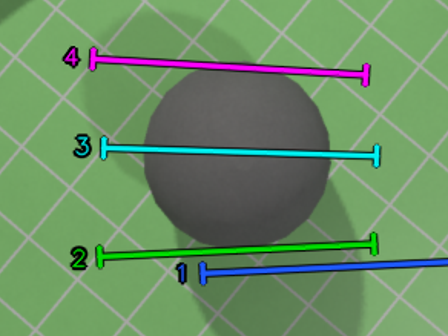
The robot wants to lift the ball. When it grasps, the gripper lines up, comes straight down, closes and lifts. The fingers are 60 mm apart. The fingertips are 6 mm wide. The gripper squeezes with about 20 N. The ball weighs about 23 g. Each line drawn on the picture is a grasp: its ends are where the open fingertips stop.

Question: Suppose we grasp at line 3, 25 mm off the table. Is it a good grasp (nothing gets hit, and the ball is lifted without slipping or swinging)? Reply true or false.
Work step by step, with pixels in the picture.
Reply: Open fingertips: [103, 147] and [376, 156]
Way in: clear.
The fingers overlap it by 17 mm from their tips.
Width at the pads: 40 mm
Once gripped, the pads press on it about 10° from head-on.
Weight: about 23 g
Center of mass: [236, 154], 1 mm horizontally from the middle of where it's gripped
The pads can hold that.
Answer: true
